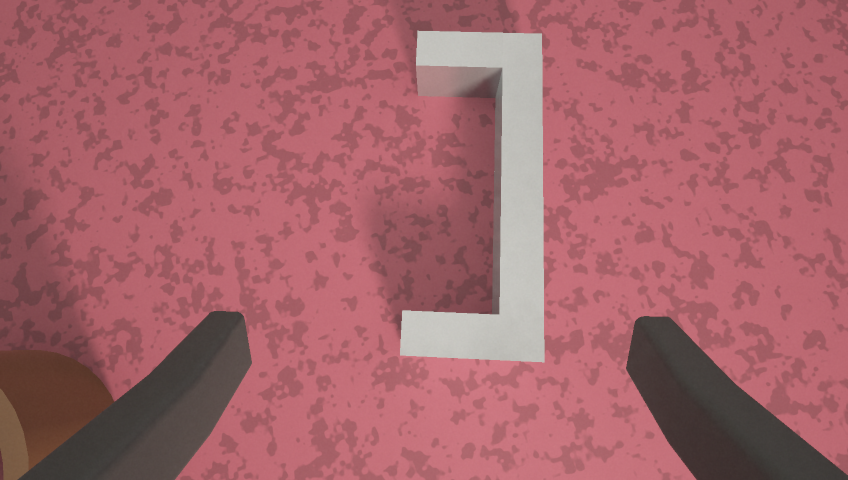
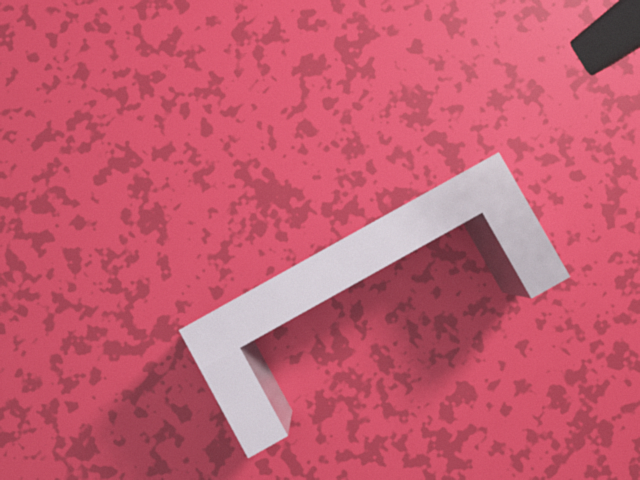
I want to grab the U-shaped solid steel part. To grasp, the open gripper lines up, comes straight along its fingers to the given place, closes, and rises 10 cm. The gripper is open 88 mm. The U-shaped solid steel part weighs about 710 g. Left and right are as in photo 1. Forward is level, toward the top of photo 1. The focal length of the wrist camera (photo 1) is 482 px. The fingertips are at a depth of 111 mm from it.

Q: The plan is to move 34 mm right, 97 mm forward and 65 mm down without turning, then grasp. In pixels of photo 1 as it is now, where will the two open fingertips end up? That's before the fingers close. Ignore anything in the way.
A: (411, 98) and (630, 98)

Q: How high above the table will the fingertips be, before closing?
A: 32 mm

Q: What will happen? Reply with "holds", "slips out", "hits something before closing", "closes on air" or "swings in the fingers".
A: closes on air

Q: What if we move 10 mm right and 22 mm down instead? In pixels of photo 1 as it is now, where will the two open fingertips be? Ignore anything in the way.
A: (315, 341) and (636, 345)

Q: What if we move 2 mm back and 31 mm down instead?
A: (287, 347) and (587, 351)

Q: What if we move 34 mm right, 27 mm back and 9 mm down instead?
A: (396, 455) and (773, 462)
